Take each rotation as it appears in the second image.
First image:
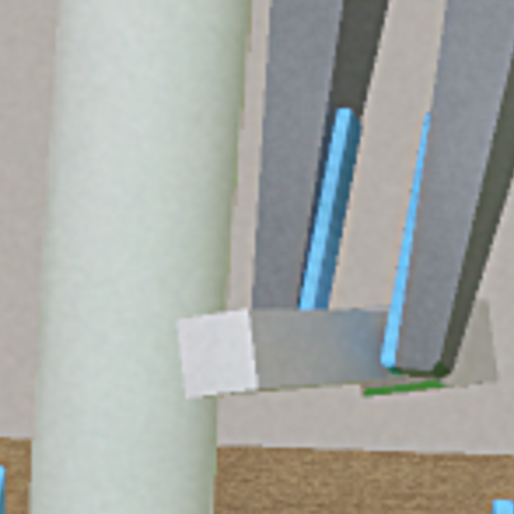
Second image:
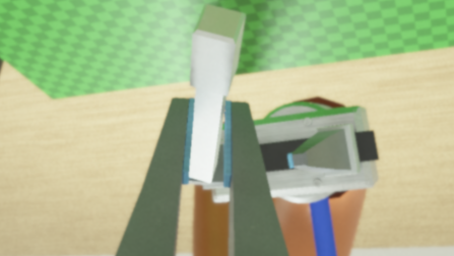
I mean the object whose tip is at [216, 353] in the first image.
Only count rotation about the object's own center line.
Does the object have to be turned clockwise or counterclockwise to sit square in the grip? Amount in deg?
counterclockwise, 13°
